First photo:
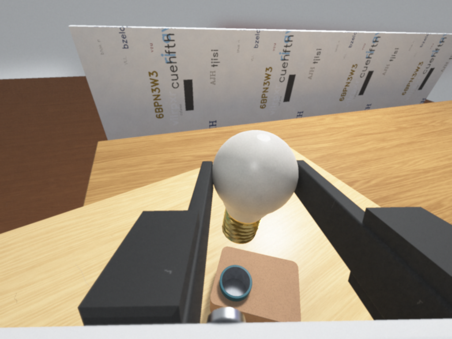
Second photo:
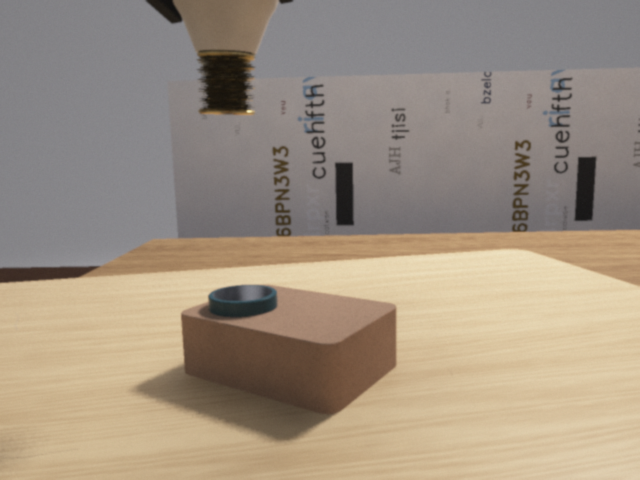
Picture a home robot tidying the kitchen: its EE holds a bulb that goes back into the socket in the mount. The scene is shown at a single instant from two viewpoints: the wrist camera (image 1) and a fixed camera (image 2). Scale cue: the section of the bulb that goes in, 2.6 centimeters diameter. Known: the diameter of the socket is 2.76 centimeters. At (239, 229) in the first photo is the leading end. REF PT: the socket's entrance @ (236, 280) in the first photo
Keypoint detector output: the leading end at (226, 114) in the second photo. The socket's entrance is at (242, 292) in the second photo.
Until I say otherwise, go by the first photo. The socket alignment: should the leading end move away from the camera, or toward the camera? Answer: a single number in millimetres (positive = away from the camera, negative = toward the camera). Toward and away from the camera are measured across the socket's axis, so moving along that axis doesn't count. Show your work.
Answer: The first photo: leading end at (239, 229), socket at (236, 280)
The second photo: leading end at (226, 114), socket at (242, 292)
Let g be the gap along the axis, d the offset away from the first photo's camera, and s the offset to the right in the first photo
s ≈ -4.2 mm
In the first photo it looks 33.5 mm out along the axis: 0.41 g + 0.91 d + 0.02 s = 33.5
In the second photo it looks 79.3 mm out along the axis: 0.97 g + 0.2 d - 0.17 s = 79.3
Solving: g = 80.9 mm, d = 0.4 mm
So: -0.4
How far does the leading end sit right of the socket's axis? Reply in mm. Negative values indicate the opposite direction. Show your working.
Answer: Leading end at (239, 229), socket at (236, 280)
Gap along the axis ≈ 81.3 mm
Pushed straight in, it lands at (231, 279)
Its miss has a component of 4.3 px left
Scale that way ≈ 1.03 px/mm
Offset = 4.3 / 1.03 = 4.2 mm
So: -4.2
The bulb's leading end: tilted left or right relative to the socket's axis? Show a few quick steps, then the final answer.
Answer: Leading end at (239, 229)
50 mm back along its center line: (252, 180)
If it were straight, that would be at (246, 177)
The difference has a component of 6.1 px right
At about 1.71 px/mm, that's 6.1 / 1.71 = 3.6 mm
Its tail end leans asin(3.6 / 50) = 4° that way, so its leading end points left
So: Left
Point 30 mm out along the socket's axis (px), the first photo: (238, 265)
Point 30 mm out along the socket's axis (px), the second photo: (239, 229)
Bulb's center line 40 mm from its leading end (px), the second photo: (225, 18)
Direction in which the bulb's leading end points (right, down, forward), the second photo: [-0.03, 0.97, 0.22]
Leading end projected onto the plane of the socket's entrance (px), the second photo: (236, 291)
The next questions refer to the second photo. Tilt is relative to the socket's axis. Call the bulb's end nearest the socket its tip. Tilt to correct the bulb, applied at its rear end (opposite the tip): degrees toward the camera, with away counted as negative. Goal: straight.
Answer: -4°
